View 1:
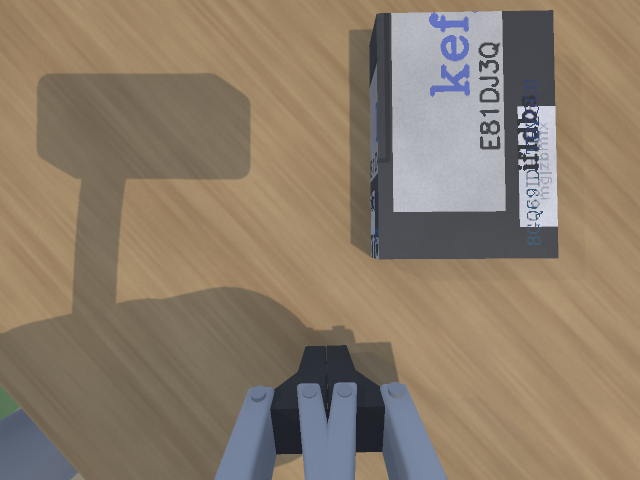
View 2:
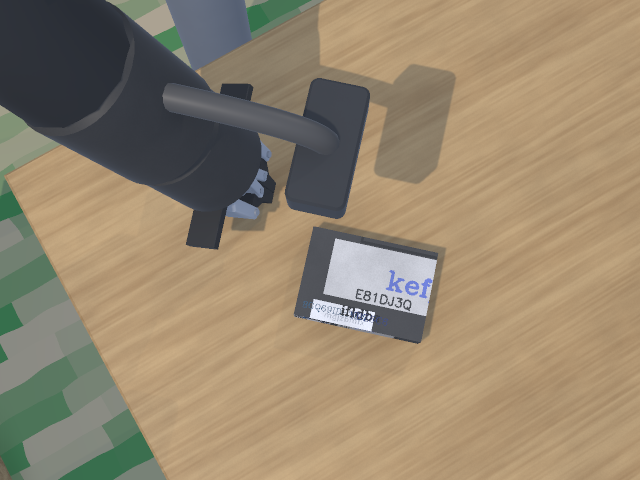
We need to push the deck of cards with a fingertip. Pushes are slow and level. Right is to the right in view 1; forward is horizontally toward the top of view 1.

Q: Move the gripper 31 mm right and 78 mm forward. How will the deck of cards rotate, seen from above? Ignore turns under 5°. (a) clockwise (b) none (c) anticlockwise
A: a

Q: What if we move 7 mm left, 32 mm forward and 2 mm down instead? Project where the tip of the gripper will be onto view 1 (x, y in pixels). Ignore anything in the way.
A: [308, 280]
